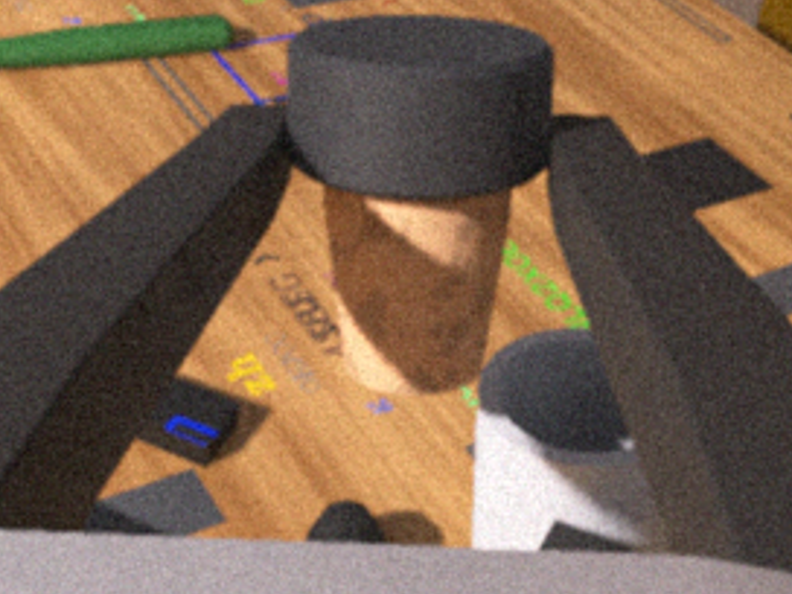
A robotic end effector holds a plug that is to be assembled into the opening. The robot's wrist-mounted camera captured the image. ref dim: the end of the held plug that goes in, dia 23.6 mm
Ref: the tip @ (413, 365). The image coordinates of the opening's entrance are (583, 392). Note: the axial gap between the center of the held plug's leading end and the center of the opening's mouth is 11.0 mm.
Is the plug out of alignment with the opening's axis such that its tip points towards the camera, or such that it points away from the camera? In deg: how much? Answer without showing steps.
towards, 14 deg

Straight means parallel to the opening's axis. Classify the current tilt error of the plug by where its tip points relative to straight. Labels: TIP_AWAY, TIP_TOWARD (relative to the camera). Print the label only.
TIP_TOWARD

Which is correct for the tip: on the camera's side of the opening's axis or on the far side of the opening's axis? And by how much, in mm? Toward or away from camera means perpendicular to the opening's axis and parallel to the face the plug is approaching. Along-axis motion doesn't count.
camera's side, 10 mm

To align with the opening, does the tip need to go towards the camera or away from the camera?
away
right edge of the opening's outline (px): (671, 397)
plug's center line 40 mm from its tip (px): (421, 64)
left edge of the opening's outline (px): (496, 388)
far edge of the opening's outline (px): (581, 338)
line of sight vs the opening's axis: 51 deg
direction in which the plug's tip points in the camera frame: [-0.03, 0.98, 0.22]
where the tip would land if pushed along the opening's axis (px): (413, 431)
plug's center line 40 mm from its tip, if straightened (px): (416, 92)
